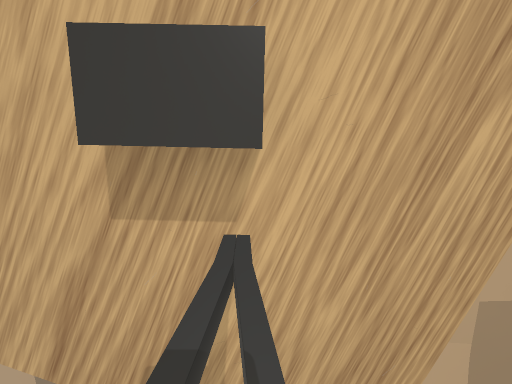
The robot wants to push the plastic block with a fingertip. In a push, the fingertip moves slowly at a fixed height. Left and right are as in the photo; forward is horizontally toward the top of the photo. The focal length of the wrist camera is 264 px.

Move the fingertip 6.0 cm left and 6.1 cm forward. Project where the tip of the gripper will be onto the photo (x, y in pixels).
(112, 128)

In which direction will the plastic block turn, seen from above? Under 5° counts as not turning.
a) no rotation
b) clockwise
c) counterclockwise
b

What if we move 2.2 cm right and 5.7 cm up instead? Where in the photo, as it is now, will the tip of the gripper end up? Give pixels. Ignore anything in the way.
(291, 314)
